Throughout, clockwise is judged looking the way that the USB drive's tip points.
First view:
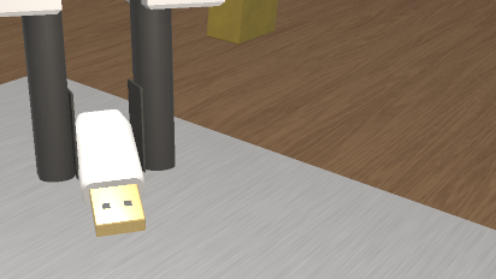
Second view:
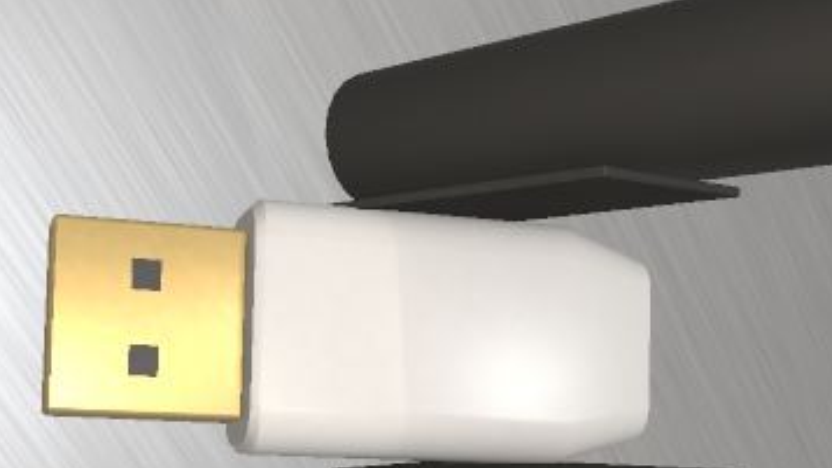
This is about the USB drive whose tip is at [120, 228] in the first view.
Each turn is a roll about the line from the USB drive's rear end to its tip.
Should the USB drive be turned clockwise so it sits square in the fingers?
No
